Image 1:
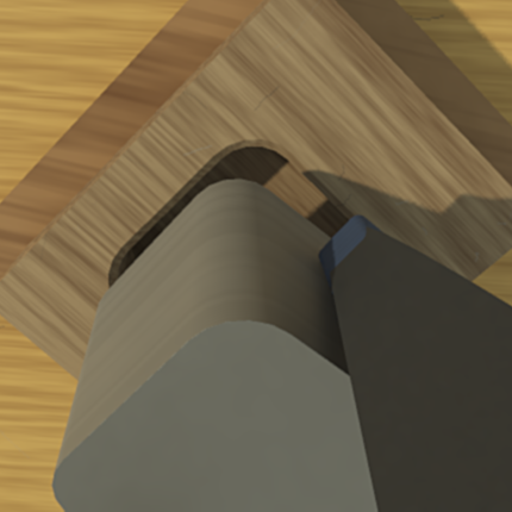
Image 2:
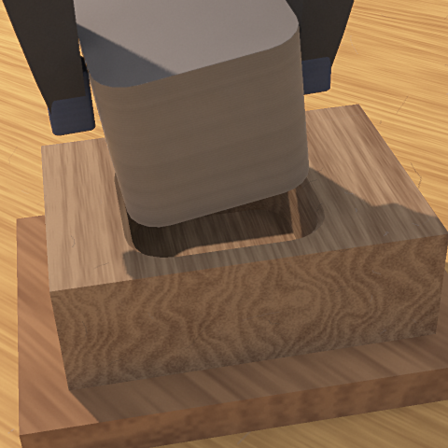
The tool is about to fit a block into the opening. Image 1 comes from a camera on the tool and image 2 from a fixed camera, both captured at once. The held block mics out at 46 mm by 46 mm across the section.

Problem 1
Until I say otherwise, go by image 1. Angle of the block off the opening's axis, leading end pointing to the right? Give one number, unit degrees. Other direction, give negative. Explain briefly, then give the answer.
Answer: Leading end at (242, 311)
30 mm back along its center line: (248, 428)
If it were straight, that would be at (244, 399)
The difference has a component of 2.6 px to the right
At about 6.49 px/mm, that's 2.6 / 6.49 = 0.4 mm
Its back end leans asin(0.4 / 30) = 1° that way, so its leading end points to the left
Answer: -1
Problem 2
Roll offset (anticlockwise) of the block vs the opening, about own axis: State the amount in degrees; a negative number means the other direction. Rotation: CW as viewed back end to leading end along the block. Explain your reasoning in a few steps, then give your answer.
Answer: Across its leading end, its midline runs from (149, 245) to (327, 371)
Matched to the opening, that would run from (155, 240) to (321, 375)
So it's rolled about 4° anticlockwise
Answer: 4
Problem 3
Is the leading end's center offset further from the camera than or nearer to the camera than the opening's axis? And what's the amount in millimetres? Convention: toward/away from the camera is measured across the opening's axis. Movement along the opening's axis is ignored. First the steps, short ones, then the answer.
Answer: Image 1: leading end at (242, 311), opening at (253, 283)
Image 2: leading end at (203, 152), opening at (214, 193)
Let g be the gap along the axis, d the offset away from image 1's camera, and s the offset to the right in image 1
s ≈ -2.5 mm
In image 1 it looks 5.4 mm out along the axis: 0.4 g + 0.91 d + 0.02 s = 5.4
In image 2 it looks 10.7 mm out along the axis: 0.85 g - 0.44 d - 0.3 s = 10.7
Solving: g = 12.1 mm, d = 0.7 mm
Answer: further, 0.7 mm
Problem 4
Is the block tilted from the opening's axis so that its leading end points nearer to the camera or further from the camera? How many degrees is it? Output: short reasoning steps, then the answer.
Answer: If it were straight, the block would be seen about 26° from end-on
It's seen about 37° from end-on
Its back end leans 37 - 26 = 11° further from the camera, so its leading end points nearer to the camera
Answer: nearer, 11°
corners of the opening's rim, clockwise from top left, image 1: (97, 282), (254, 128), (412, 283), (252, 419)
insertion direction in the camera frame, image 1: [0.05, -0.28, 0.96]
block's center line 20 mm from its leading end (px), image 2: (191, 87)
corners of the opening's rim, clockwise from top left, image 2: (117, 161), (281, 139), (327, 230), (135, 258)
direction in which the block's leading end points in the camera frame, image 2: [0.16, 0.68, 0.71]
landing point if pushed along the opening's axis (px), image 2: (205, 192)
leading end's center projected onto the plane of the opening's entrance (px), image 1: (241, 285)
